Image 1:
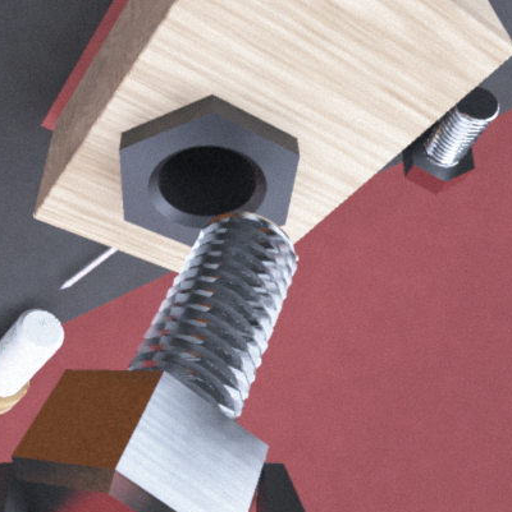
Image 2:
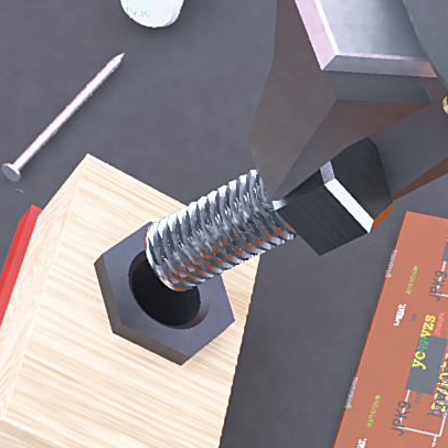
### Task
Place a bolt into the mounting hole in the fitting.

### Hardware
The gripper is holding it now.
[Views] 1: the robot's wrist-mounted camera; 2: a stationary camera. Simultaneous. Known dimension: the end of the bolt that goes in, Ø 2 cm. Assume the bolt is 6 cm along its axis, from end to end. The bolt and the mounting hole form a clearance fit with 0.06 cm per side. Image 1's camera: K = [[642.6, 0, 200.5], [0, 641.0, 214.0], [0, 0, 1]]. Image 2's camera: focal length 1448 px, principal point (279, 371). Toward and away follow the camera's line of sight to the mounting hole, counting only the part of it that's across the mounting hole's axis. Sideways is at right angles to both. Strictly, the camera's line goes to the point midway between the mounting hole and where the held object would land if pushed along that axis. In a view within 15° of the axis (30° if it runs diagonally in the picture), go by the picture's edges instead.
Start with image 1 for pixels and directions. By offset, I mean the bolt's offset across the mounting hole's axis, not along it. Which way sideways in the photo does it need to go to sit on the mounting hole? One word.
left

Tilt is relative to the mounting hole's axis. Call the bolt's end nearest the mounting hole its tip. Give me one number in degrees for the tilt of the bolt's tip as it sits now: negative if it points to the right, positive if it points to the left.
-21°

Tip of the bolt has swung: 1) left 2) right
2

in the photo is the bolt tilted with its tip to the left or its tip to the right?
right

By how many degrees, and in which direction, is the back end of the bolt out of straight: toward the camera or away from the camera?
6°, toward the camera

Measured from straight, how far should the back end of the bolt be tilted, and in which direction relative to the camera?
6°, away from the camera

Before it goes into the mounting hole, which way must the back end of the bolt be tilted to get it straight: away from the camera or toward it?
The back end must be tilted 6° away from the camera.

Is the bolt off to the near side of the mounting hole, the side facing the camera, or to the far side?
far
